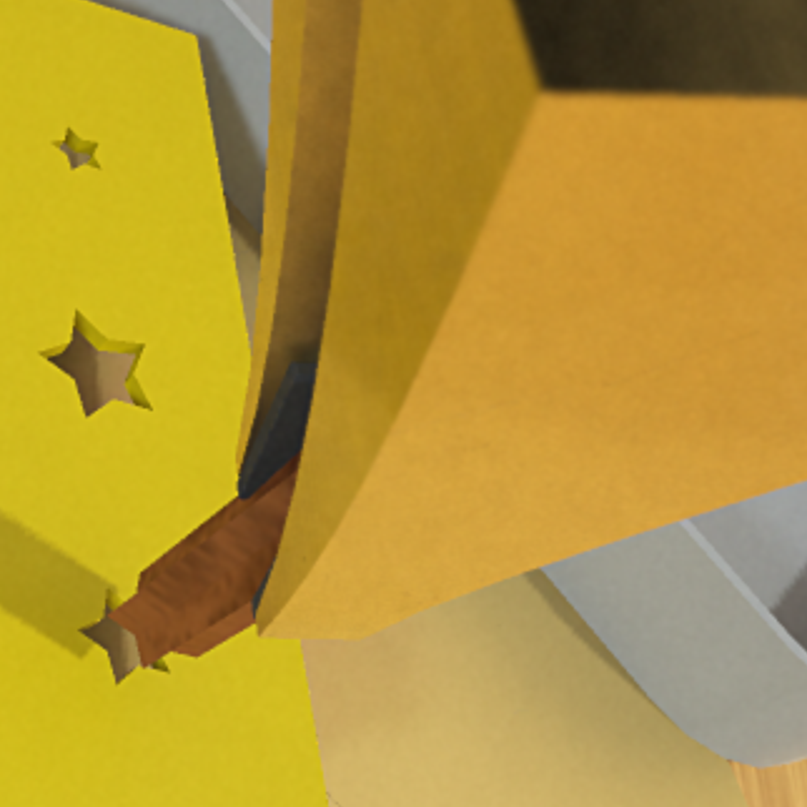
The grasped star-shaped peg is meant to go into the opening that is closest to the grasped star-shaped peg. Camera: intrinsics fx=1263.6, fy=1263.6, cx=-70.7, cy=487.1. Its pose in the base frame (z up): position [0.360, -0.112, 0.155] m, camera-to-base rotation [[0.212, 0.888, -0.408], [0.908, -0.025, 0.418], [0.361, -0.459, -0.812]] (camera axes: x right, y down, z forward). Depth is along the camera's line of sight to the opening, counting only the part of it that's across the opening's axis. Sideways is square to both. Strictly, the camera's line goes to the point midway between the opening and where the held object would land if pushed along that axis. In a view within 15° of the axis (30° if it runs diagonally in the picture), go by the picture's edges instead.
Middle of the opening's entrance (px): (127, 636)
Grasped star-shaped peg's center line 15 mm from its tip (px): (215, 581)
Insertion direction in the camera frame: [-0.36, 0.46, 0.81]
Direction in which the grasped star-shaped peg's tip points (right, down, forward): [-0.27, 0.39, 0.88]
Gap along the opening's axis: 7 mm
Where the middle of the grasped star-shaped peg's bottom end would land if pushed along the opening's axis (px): (127, 644)
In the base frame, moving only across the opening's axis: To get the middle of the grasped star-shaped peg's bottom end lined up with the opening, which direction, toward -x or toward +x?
-x
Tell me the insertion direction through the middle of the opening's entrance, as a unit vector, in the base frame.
[0.00, 0.00, -1.00]
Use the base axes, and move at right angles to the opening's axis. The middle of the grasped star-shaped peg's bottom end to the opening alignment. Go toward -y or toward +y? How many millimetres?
0 mm
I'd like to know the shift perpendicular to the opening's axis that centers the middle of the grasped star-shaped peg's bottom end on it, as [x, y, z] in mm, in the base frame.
[-0.9, 0.3, 0.0]
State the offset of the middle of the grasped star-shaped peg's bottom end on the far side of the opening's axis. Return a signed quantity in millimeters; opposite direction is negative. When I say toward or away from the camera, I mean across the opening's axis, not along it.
-1
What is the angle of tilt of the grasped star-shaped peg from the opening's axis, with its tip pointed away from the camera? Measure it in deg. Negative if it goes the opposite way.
7
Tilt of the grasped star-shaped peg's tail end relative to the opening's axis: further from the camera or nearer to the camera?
Nearer
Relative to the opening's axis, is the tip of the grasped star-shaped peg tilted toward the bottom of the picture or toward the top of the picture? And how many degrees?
1° up
